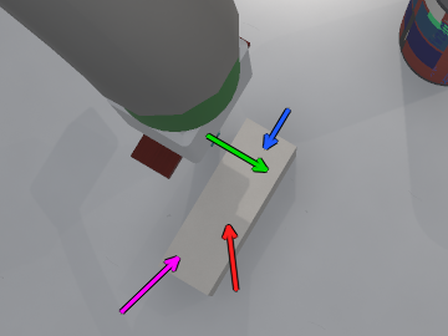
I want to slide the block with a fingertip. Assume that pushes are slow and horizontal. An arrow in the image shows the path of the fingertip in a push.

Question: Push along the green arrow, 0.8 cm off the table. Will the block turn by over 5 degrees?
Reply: Yes

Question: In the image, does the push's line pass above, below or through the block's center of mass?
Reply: Above it

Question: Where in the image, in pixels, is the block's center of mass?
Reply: (229, 209)

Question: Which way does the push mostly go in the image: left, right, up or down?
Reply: right

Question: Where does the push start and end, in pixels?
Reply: From (208, 136) to (265, 169)
